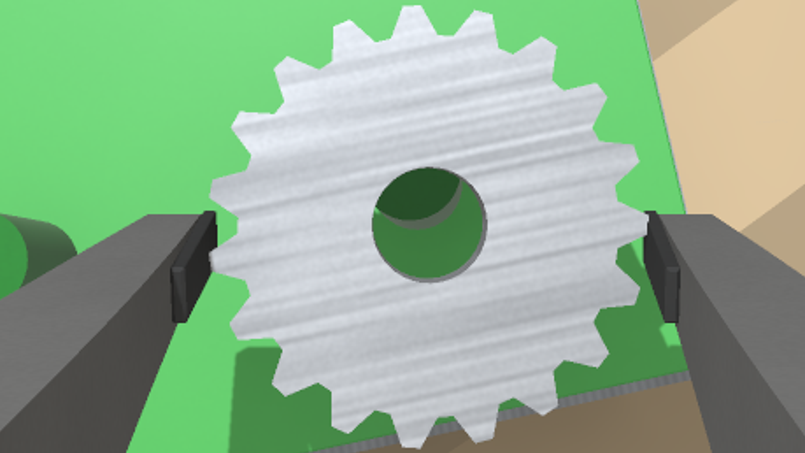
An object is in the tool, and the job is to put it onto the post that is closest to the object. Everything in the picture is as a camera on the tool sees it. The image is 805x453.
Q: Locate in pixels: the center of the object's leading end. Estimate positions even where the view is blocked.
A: [427, 223]
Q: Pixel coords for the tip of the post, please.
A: [410, 169]
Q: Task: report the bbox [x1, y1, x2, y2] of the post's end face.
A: [359, 119, 460, 220]
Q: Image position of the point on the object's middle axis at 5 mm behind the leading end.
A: [428, 224]
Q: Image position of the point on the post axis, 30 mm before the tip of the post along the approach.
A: [399, 147]
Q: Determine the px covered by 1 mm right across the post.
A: 7.4
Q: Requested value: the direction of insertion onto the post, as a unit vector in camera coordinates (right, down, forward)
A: [0.00, 0.13, 0.99]
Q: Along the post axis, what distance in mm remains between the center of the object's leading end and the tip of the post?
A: Can't tell exactly when looking along the axis: about 0 to 12 mm. A look from the side would settle it.
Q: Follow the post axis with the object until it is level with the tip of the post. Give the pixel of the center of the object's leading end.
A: [428, 225]
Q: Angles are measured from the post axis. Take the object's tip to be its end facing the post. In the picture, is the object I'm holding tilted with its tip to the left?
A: Yes
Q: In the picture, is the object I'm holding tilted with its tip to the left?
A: Yes
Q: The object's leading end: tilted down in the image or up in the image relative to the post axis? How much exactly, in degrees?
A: 4 degrees up
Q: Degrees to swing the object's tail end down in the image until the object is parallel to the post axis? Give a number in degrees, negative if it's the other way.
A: -4
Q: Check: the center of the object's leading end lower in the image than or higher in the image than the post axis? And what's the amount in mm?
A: 7 mm lower
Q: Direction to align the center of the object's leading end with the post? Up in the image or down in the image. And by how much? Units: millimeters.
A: 7 mm up
